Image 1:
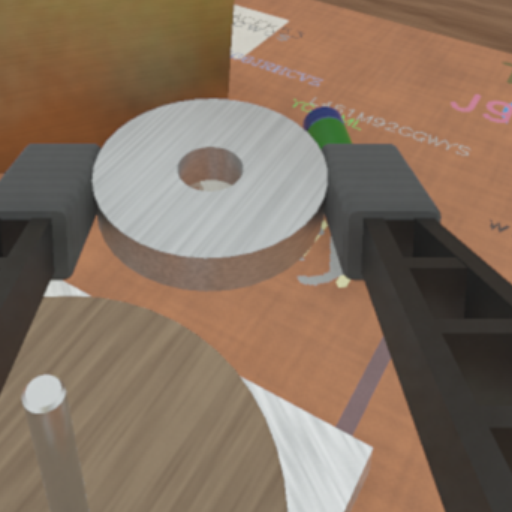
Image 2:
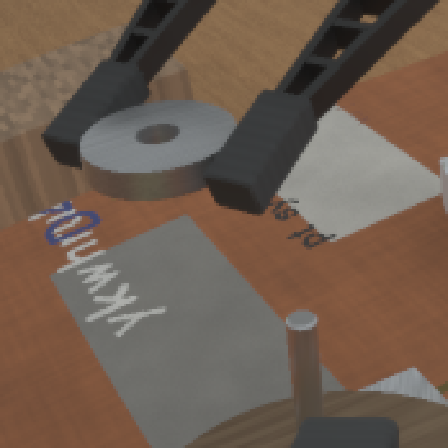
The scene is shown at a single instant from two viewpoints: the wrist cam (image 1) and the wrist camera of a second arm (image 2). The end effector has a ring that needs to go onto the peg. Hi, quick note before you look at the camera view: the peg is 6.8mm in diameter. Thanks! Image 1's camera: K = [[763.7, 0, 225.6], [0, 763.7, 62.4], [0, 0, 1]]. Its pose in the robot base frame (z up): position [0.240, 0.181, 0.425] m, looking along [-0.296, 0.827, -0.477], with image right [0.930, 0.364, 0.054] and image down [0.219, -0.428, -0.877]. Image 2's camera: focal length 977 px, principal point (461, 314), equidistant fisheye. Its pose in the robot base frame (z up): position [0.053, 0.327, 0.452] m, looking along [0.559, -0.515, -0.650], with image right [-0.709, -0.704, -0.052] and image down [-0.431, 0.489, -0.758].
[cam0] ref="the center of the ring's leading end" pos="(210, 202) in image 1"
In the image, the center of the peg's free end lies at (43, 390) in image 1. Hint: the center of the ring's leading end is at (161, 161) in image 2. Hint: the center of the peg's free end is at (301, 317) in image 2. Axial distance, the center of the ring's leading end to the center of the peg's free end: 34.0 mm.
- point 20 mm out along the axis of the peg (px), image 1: (24, 306)
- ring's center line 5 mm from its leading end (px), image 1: (210, 175)
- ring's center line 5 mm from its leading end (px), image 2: (158, 139)
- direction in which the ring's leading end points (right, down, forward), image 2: [-0.03, 0.80, 0.60]
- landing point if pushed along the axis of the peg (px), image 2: (182, 301)
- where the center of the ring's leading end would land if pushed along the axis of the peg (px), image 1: (213, 355)
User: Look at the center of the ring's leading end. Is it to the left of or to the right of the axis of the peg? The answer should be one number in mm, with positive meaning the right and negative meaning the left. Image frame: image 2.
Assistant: -24.7
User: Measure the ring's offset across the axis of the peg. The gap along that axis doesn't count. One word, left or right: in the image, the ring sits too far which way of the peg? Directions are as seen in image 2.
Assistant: left
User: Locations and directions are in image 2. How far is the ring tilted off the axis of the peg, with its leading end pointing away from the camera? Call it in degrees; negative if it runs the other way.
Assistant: 0
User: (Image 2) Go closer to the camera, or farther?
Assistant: Closer.
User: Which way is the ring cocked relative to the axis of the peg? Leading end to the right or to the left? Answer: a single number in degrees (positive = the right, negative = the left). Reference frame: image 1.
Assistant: 0
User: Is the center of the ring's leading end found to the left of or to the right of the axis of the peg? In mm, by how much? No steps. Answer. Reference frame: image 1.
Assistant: right, 27.1 mm
